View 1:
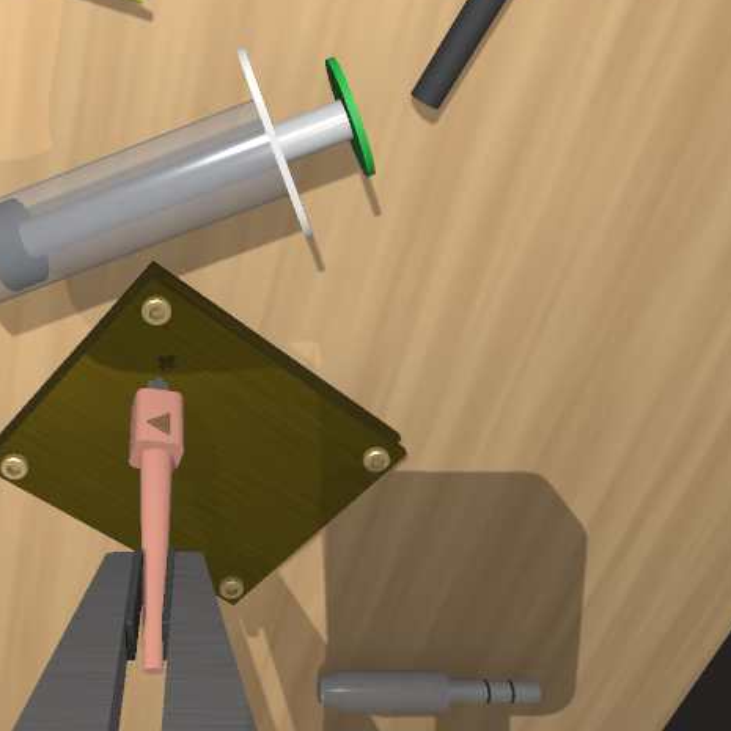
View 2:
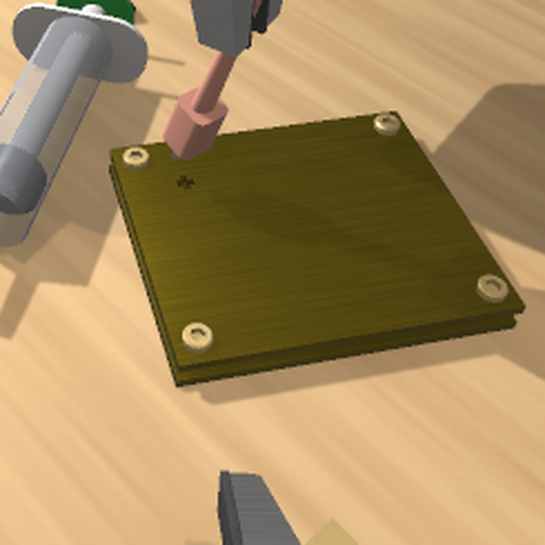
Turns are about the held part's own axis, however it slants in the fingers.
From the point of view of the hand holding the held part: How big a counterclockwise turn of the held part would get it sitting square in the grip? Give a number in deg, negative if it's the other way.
+15
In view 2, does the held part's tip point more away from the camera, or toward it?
away
